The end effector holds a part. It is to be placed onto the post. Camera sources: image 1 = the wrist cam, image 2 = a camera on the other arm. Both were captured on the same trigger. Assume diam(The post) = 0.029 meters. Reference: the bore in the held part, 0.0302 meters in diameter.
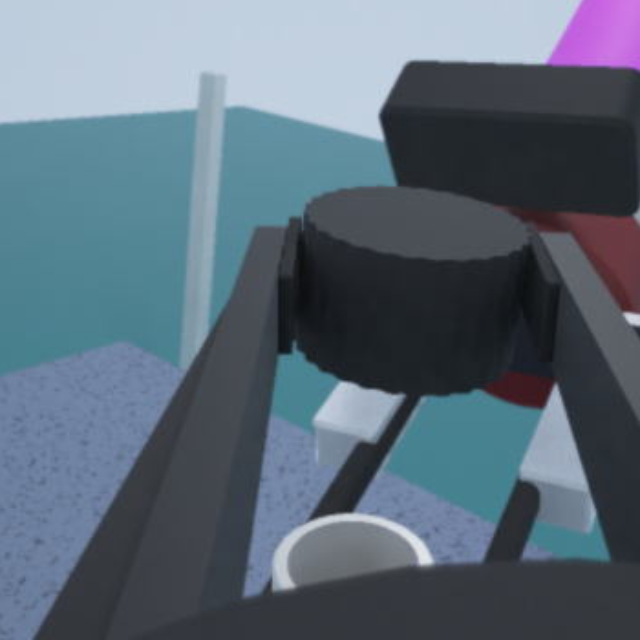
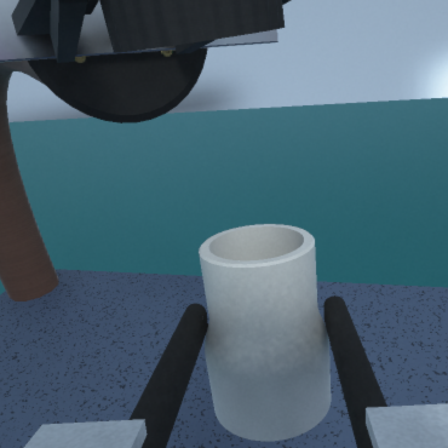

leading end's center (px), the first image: (401, 344)
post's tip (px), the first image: (353, 562)
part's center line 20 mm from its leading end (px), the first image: (416, 227)
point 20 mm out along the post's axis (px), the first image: (355, 466)
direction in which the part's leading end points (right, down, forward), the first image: [-0.10, 0.95, 0.30]
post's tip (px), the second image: (256, 242)
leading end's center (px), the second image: (200, 39)
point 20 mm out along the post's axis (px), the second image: (248, 160)
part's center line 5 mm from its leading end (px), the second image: (195, 11)
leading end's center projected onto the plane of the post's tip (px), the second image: (227, 244)
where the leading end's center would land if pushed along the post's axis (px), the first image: (392, 573)

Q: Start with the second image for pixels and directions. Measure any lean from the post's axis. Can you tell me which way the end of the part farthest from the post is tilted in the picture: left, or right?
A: Left

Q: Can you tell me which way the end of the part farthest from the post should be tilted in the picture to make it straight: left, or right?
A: Right

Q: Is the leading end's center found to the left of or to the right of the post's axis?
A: left

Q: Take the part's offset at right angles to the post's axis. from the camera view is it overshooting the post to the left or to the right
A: to the left

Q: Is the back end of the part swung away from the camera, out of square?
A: No

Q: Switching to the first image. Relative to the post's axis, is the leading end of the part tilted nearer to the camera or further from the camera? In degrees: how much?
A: nearer, 3°

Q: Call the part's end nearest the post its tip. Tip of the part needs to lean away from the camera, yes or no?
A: Yes
